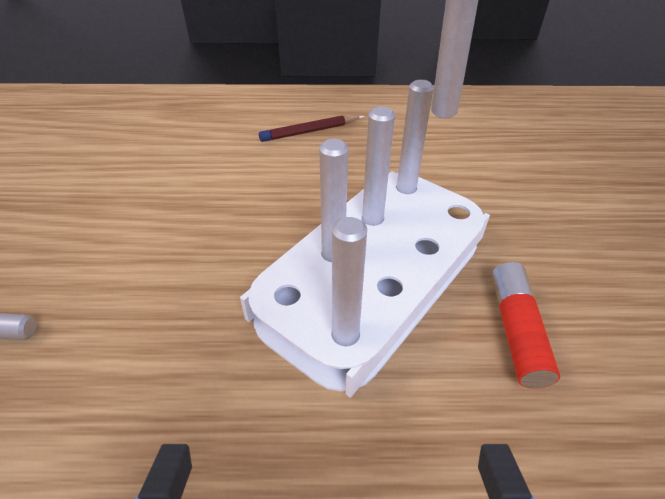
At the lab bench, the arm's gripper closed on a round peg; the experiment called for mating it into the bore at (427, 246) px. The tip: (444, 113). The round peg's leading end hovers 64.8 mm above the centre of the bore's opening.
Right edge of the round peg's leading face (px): (453, 114)
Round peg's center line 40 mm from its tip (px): (457, 27)
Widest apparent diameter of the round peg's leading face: 20 px
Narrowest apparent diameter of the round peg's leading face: 10 px
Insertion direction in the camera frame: [0.00, 0.69, 0.72]
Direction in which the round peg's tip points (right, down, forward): [0.03, 0.68, 0.73]
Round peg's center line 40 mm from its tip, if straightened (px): (461, 26)
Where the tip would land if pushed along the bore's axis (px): (424, 214)

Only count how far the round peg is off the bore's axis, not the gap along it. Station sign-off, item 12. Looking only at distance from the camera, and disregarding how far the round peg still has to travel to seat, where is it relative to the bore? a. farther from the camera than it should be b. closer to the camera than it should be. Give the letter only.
a

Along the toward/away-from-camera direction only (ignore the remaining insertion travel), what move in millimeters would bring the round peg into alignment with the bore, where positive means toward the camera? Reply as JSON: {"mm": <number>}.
{"mm": 26}

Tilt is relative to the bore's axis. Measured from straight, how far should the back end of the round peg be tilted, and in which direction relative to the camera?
2°, away from the camera

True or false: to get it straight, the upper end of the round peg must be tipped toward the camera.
False

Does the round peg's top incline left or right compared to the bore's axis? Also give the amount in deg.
Left, 2 deg
